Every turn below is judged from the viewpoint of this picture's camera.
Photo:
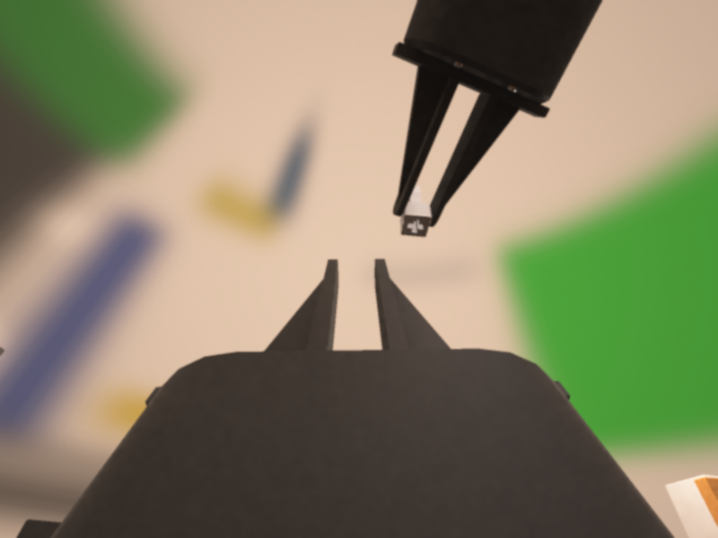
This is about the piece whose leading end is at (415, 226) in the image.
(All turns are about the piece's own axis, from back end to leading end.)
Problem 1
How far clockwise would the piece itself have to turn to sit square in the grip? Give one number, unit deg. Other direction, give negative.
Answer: 15
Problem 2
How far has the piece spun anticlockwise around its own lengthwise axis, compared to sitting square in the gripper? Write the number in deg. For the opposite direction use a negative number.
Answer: 15
